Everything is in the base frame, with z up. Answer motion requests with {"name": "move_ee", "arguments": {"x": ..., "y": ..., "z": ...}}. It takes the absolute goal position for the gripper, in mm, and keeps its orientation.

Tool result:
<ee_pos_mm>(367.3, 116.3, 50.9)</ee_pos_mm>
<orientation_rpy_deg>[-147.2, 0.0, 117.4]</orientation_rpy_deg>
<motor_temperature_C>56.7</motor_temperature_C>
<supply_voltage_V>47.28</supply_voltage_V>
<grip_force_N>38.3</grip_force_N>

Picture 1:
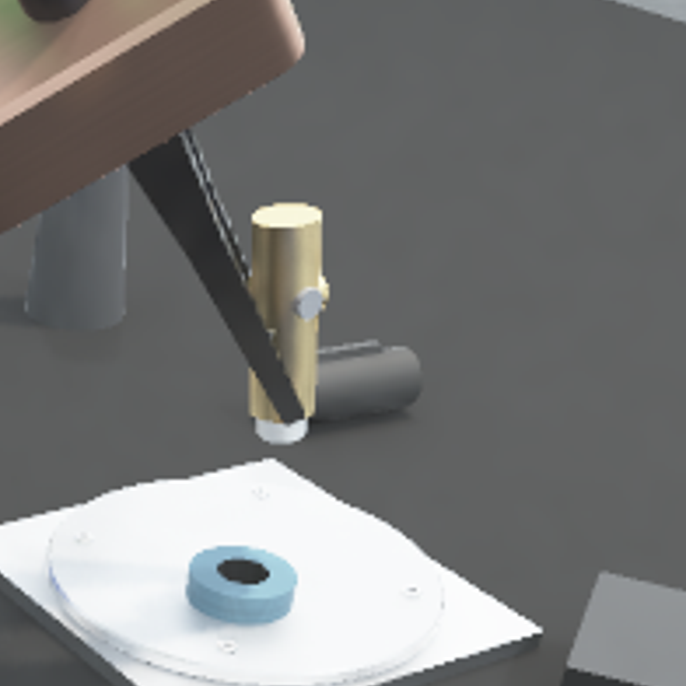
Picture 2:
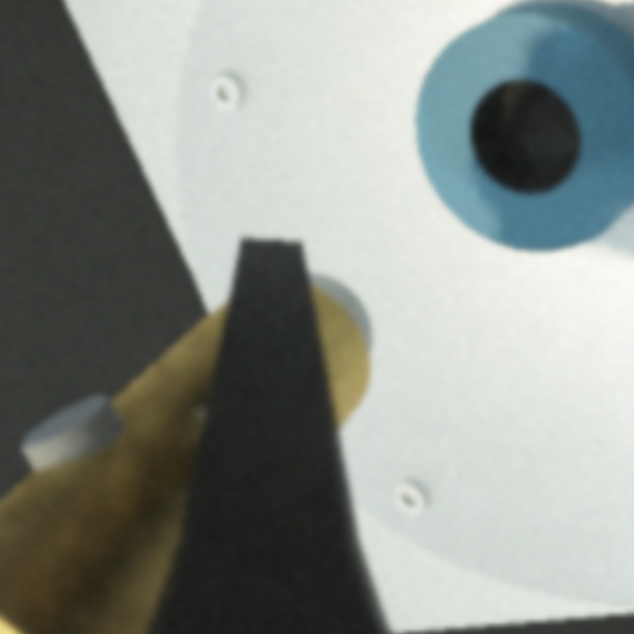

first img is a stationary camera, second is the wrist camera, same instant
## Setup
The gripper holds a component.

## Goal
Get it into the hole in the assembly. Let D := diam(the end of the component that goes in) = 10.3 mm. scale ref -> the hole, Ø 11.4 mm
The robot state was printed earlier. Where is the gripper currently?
(367.3, 116.3, 50.9)
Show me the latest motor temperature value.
56.7 C
